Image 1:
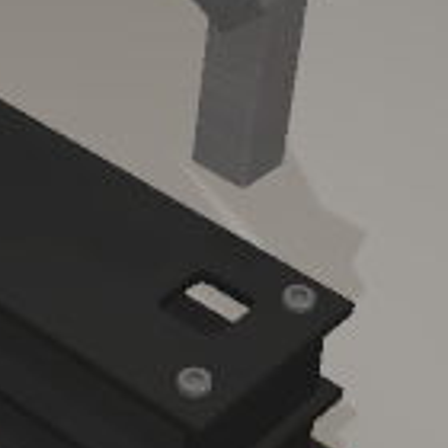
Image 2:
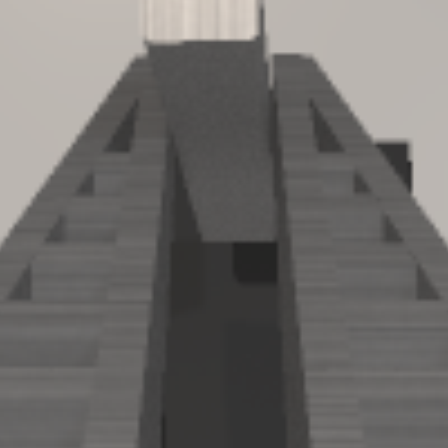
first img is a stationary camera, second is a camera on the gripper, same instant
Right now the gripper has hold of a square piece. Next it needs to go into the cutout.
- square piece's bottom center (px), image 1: [237, 160]
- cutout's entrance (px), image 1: [206, 302]
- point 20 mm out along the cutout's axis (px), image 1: [214, 186]
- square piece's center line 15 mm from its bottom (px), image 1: [250, 63]
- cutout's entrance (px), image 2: [272, 246]
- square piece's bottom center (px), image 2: [239, 204]
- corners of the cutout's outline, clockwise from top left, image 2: [233, 209], [310, 209], [312, 285], [233, 285]
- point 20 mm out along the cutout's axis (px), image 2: [277, 208]
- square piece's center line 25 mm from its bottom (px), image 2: [227, 139]
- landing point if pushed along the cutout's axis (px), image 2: [237, 247]
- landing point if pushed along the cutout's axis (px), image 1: [227, 286]

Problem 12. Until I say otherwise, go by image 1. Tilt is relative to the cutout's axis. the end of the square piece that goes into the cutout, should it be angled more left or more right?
right

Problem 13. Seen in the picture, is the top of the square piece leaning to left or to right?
right

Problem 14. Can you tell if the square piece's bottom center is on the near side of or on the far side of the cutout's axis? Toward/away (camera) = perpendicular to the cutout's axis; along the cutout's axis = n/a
far side

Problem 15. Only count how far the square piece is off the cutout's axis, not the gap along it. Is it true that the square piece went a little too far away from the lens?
Yes

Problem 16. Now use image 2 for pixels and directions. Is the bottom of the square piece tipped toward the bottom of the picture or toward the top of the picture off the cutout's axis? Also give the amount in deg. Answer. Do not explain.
1° down
